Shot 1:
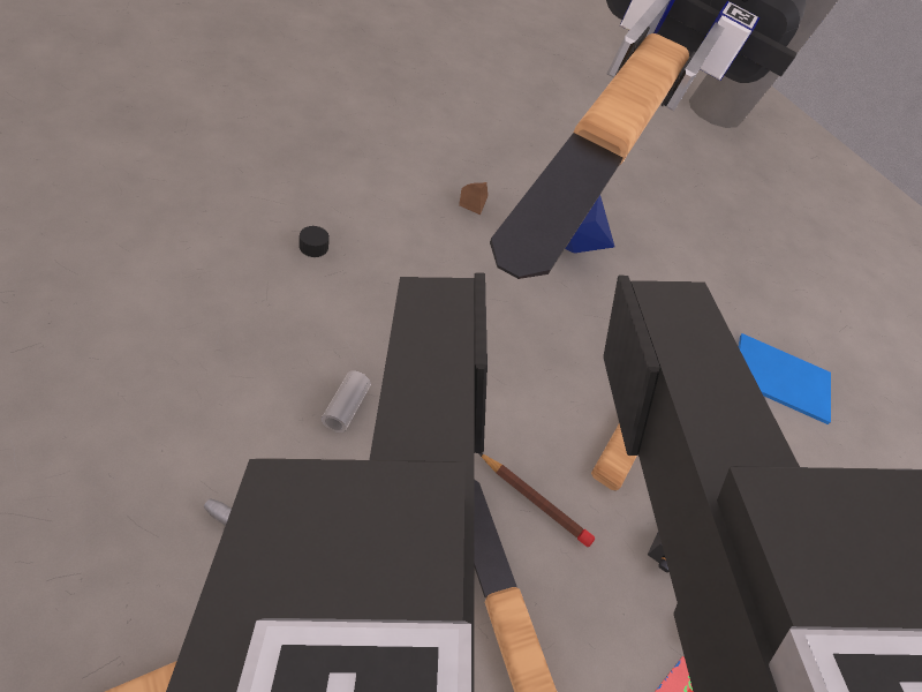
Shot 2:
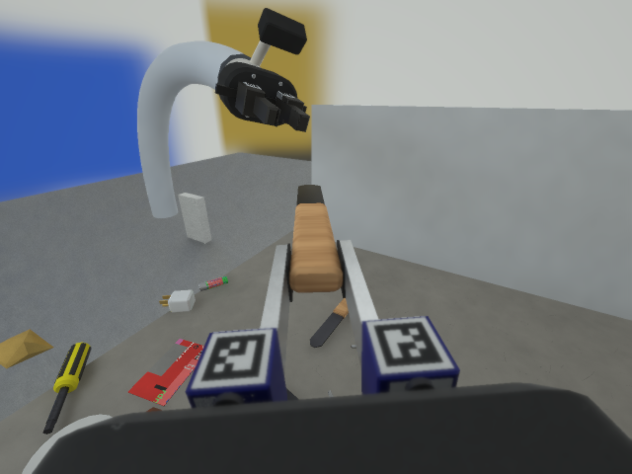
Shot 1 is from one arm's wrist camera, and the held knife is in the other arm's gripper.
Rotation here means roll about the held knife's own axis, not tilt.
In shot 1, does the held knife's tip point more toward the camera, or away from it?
toward
